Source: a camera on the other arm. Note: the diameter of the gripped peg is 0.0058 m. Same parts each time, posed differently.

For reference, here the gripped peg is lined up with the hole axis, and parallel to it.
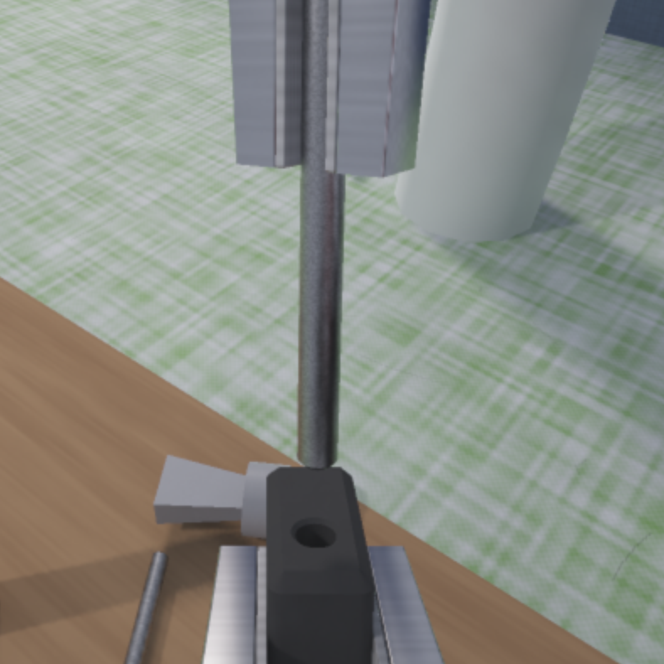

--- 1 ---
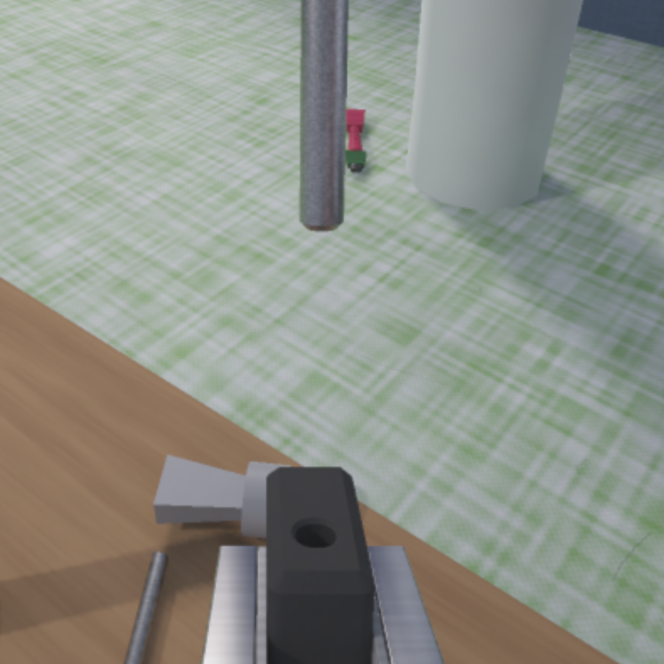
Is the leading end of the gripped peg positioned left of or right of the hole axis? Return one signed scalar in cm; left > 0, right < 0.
0.0

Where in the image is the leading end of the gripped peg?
(321, 228)

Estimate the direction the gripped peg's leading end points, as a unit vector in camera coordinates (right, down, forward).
[0.01, 0.97, 0.25]

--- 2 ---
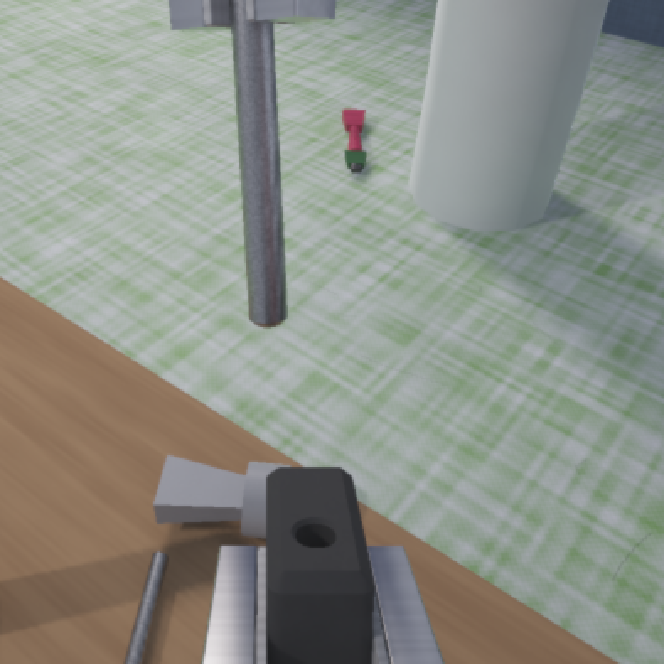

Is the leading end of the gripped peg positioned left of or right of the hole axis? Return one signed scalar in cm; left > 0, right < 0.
0.7

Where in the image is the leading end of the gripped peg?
(269, 323)

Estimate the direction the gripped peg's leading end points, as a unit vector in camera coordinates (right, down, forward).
[0.06, 0.98, 0.21]

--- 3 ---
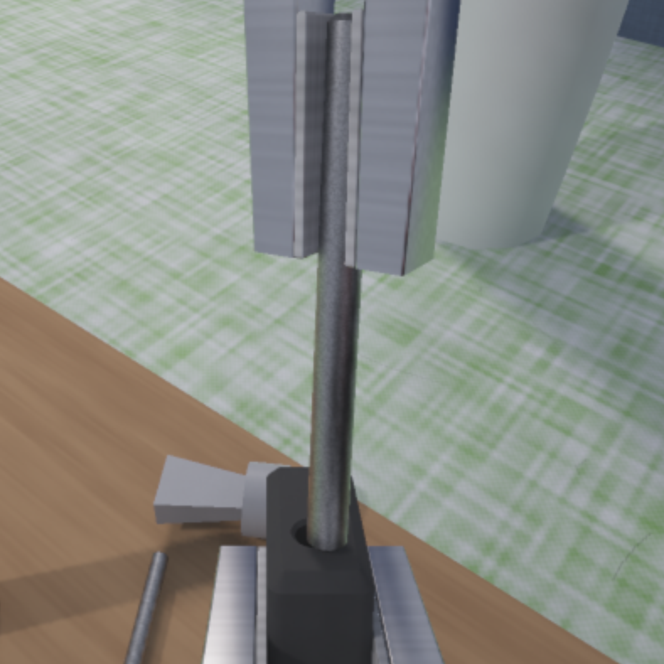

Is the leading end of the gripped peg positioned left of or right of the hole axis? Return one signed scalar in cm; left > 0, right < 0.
-0.2

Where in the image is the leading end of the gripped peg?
(326, 543)

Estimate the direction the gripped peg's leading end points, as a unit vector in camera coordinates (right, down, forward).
[-0.02, 0.97, 0.25]

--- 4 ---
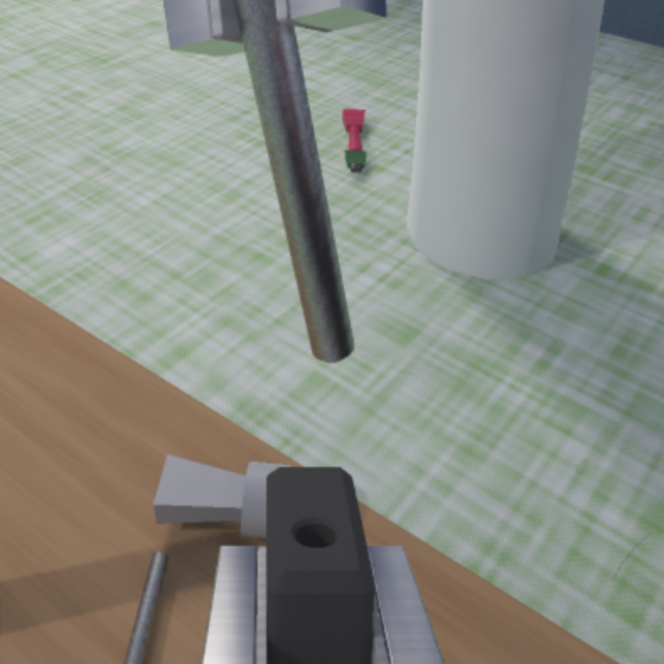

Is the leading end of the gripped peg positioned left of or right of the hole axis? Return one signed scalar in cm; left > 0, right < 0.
-0.2

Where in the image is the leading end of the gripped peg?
(334, 354)

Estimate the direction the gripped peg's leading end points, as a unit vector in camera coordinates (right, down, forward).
[0.21, 0.87, 0.45]
